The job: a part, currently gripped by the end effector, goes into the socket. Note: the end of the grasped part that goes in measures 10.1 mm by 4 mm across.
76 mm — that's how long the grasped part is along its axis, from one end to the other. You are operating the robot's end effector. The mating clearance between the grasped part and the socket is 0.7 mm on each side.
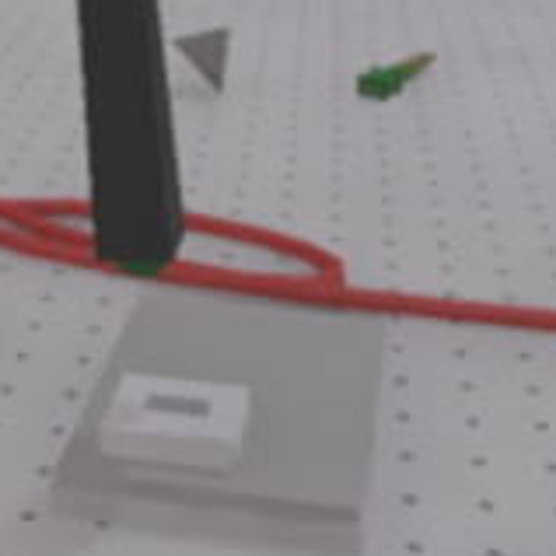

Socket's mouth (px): [177, 405]
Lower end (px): [143, 274]
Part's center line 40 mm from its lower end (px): [121, 40]
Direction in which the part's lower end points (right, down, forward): [0.08, 0.82, 0.57]
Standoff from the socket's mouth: 23.1 mm
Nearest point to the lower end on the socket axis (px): [178, 289]
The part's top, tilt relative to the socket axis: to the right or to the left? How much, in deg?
Left, 4°
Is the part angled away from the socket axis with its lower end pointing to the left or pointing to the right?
Right
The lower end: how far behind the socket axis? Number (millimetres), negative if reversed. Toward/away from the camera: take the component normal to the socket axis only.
+5.5
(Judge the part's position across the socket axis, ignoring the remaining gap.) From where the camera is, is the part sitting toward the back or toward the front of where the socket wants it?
back
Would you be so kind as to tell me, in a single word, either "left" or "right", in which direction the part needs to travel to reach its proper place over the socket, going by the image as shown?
right
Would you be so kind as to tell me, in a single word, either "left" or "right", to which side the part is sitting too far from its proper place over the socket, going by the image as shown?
left
